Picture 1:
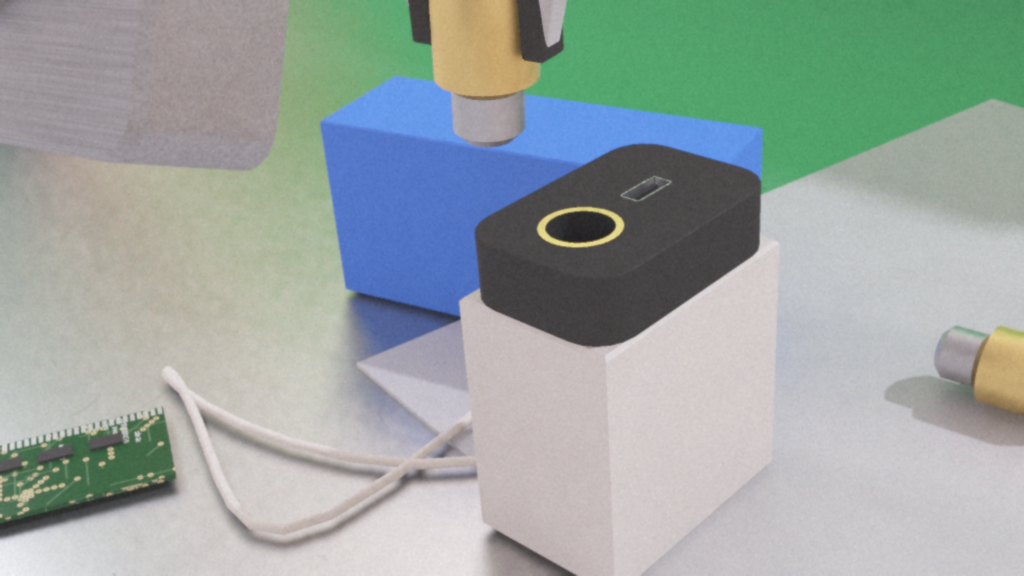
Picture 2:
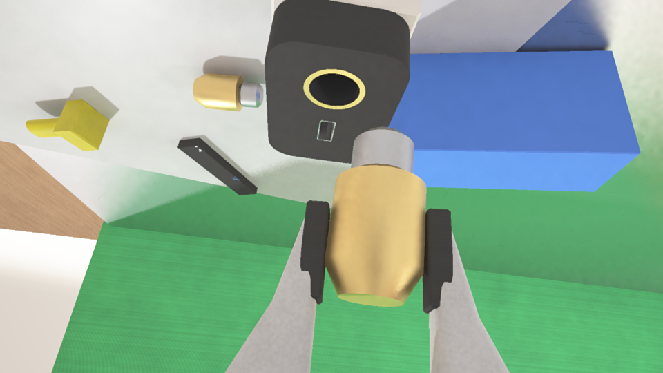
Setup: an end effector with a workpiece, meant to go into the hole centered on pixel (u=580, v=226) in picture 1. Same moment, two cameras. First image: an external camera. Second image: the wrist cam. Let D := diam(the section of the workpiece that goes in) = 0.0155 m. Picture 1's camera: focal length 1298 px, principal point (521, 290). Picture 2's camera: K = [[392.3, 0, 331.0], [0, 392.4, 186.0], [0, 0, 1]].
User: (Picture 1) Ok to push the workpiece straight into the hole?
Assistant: Not yet. Swing the workpiece's rear end 2° left, pivoting on its tip. Shift the workpiece 18.5 mm right. Then guide it straight in.

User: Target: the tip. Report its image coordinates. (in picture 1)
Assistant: (489, 136)

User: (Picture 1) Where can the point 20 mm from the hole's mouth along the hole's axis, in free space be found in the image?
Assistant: (576, 144)

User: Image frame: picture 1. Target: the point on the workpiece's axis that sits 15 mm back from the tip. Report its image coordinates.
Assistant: (486, 71)

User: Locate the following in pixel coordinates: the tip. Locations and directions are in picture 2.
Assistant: (384, 138)

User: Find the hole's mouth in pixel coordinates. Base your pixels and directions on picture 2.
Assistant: (334, 90)

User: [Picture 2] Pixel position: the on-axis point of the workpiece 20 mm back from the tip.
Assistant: (378, 209)

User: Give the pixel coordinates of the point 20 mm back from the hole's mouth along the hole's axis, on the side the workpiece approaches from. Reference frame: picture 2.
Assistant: (328, 145)

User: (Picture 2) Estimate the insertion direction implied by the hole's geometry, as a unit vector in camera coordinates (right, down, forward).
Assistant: [0.08, -0.91, 0.42]

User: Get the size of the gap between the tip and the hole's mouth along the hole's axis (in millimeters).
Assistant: 23.1

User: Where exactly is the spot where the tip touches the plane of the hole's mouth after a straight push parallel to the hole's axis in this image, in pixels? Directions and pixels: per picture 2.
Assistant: (386, 69)

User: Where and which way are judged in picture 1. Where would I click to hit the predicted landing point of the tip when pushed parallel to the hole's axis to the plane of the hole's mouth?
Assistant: (498, 232)

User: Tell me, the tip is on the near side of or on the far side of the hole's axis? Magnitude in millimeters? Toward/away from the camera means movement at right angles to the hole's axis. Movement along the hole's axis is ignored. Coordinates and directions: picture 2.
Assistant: 10.7 mm to the near side

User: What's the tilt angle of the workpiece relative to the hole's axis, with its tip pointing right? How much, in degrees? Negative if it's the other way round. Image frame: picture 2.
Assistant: 3

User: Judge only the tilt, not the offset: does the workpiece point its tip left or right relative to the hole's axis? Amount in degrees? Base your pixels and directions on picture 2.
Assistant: 3° right

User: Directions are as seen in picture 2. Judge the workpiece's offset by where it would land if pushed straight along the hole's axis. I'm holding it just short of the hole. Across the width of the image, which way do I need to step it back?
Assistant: To the left.

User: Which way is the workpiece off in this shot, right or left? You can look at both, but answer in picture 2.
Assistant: It's off to the right.
